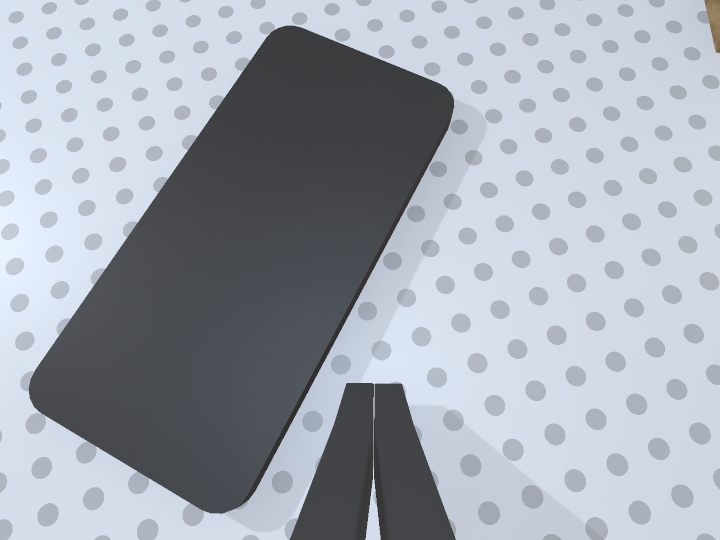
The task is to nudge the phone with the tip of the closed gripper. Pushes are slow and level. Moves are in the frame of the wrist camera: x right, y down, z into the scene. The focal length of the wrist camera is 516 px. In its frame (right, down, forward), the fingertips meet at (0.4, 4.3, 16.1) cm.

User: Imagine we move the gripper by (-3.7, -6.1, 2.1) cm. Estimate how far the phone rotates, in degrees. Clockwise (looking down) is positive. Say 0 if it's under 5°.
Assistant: 0

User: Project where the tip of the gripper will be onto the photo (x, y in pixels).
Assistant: (266, 219)

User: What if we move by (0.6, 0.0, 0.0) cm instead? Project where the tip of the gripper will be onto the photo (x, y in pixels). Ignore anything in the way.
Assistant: (394, 408)

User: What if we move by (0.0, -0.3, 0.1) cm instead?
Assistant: (373, 398)
